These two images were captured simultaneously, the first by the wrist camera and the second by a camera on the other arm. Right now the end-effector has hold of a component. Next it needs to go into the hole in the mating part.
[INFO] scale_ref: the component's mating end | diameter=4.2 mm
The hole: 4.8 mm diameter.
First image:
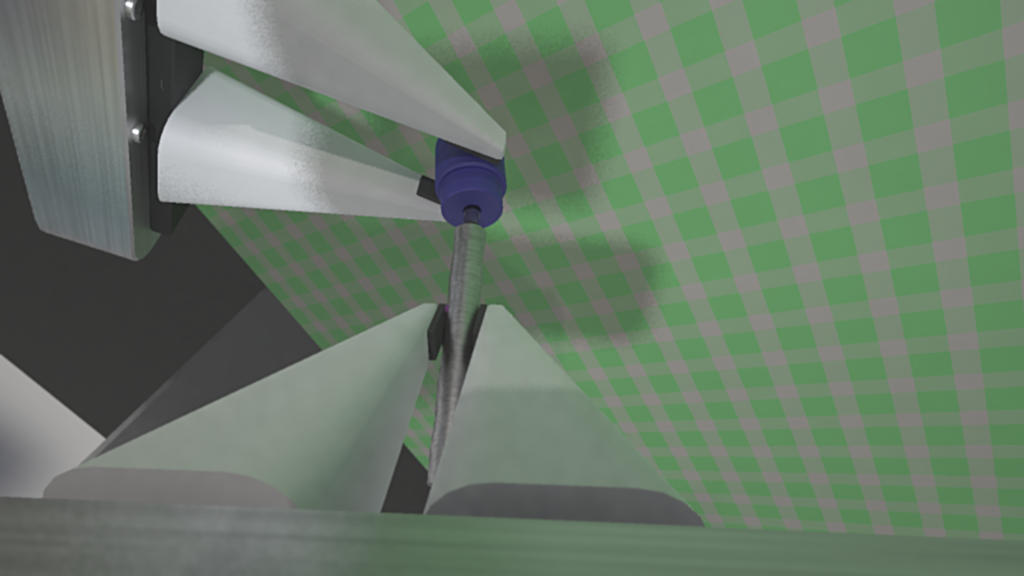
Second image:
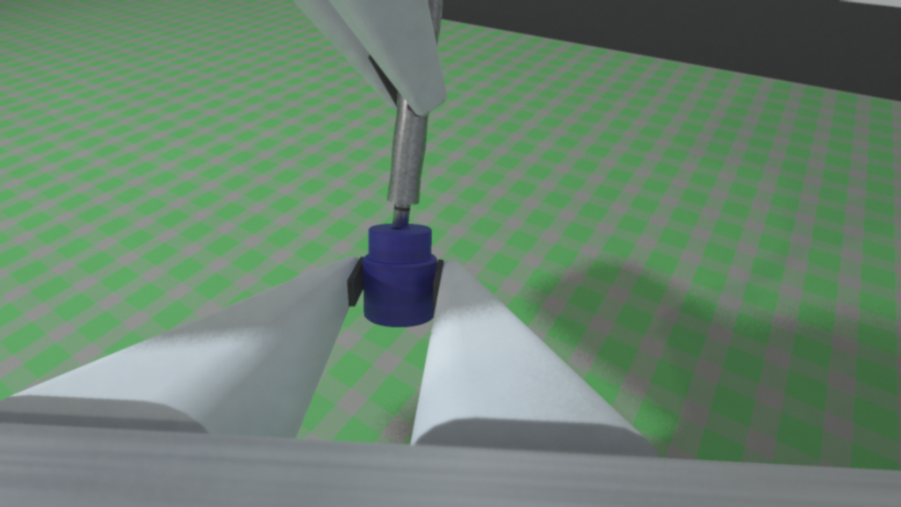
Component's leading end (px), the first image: (472, 213)
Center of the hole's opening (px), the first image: (472, 211)
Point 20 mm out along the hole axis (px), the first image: (475, 272)
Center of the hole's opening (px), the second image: (400, 228)
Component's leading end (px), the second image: (400, 225)
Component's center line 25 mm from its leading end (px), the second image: (411, 127)
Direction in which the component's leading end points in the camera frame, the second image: [-0.13, 0.95, 0.30]
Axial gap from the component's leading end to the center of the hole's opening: 0.7 mm
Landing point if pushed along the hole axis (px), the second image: (400, 228)
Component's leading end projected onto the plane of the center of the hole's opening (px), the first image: (472, 210)
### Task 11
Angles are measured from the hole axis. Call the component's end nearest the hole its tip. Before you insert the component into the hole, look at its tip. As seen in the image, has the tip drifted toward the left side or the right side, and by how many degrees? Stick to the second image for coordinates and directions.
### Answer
The left side, 6 degrees
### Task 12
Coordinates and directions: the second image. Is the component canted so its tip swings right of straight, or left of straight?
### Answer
Left
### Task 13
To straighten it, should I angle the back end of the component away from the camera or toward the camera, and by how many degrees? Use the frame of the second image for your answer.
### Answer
Away from the camera, 5 degrees
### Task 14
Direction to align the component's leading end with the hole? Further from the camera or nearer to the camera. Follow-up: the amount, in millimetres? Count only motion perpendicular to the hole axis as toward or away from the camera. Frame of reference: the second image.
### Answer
0.0 mm
